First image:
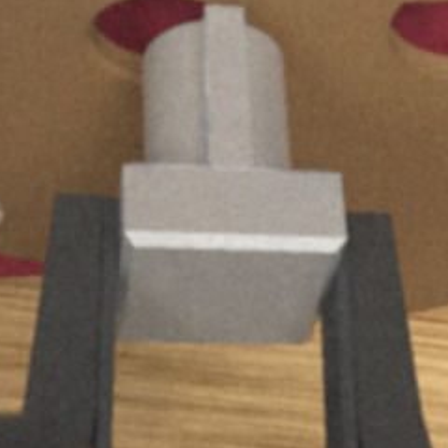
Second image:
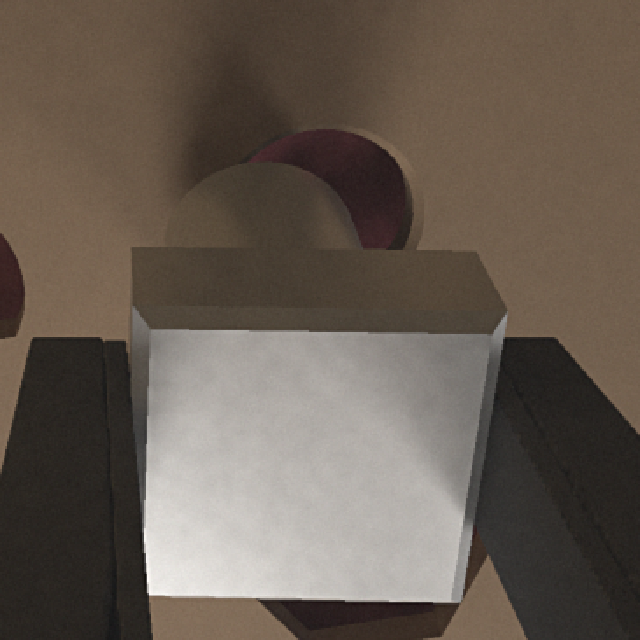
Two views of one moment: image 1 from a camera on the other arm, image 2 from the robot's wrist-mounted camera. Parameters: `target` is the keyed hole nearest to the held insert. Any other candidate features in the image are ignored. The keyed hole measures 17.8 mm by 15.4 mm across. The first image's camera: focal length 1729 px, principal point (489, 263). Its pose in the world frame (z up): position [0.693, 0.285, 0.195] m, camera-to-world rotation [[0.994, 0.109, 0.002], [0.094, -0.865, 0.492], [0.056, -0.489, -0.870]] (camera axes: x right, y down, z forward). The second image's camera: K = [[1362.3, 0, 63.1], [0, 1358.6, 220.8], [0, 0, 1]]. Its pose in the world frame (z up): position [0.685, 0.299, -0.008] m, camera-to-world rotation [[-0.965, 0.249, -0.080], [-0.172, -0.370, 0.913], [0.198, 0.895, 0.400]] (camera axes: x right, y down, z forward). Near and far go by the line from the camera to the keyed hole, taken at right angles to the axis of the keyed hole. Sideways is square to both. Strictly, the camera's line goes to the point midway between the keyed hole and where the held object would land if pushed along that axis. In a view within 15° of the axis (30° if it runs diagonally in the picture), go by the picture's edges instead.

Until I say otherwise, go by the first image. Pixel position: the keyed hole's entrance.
(163, 41)
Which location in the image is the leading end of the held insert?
(213, 64)
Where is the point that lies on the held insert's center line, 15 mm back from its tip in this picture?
(218, 179)
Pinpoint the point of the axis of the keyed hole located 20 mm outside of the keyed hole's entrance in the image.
(162, 197)
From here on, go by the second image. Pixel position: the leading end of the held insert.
(258, 249)
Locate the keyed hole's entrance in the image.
(319, 221)
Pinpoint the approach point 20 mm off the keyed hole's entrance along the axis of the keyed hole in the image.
(369, 342)
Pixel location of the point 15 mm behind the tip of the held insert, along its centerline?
(280, 347)
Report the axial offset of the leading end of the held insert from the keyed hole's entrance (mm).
3.2
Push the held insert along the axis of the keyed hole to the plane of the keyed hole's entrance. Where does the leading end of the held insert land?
(253, 232)
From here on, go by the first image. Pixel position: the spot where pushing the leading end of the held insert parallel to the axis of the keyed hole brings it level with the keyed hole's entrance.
(212, 40)
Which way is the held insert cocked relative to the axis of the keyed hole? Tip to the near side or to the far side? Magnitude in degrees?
1.3° to the far side
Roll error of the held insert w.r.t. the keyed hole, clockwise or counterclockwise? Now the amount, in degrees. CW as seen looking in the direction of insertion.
11.4° clockwise
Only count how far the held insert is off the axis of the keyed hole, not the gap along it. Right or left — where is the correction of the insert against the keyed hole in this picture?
Left
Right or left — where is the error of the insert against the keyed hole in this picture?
Right
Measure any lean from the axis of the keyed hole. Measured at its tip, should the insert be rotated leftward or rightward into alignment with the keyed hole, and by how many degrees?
Rightward, 1.6°
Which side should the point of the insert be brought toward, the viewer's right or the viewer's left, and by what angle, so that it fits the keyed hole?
The viewer's right, 1.6°
